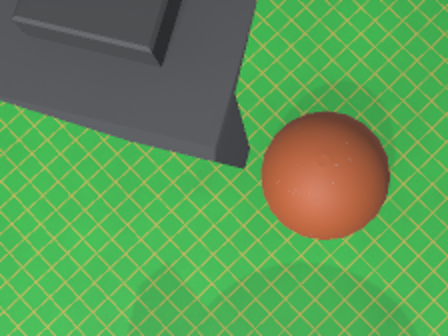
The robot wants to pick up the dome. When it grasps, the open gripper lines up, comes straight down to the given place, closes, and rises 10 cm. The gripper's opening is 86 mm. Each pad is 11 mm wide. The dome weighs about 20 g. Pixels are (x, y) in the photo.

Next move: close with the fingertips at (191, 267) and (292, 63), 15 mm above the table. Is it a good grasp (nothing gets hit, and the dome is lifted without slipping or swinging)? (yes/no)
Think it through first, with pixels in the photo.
Way in: clear.
Between the pads: nothing. They close 2 mm to the side of it.
Answer: no
